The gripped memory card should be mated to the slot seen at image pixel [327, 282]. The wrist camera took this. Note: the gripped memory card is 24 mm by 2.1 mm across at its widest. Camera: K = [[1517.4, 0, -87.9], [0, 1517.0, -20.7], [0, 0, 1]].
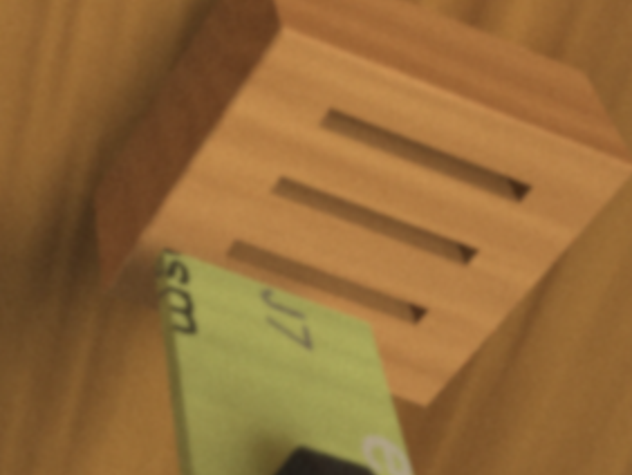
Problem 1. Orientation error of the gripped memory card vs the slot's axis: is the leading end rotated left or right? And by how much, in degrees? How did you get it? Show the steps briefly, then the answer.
Leading end at [262, 291]
20 mm back along its center line: [293, 442]
If it were straight, that would be at [294, 443]
The difference has a component of 0.8 px left
At about 11.06 px/mm, that's 0.8 / 11.06 = 0.1 mm
Its rear end leans asin(0.1 / 20) = 0° that way
So: 0 degrees

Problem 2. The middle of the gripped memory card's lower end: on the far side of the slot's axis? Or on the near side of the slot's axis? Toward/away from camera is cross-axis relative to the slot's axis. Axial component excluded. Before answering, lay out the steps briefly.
Leading end at [262, 291], slot at [327, 282]
Gap along the axis ≈ 9.7 mm
Pushed straight in, it lands at [249, 228]
Its miss has a component of 68.1 px to the near side
Scale that way ≈ 6.81 px/mm
Offset = 68.1 / 6.81 = 10.0 mm
So: Near side

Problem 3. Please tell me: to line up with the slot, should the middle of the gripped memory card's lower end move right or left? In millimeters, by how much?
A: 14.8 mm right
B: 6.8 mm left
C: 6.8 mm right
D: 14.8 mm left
C
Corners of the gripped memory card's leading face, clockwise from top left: [163, 246], [369, 321], [358, 335], [153, 260]
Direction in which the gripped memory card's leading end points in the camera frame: [0.05, -0.52, 0.85]
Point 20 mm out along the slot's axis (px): [364, 422]
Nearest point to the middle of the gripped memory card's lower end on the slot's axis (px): [344, 346]
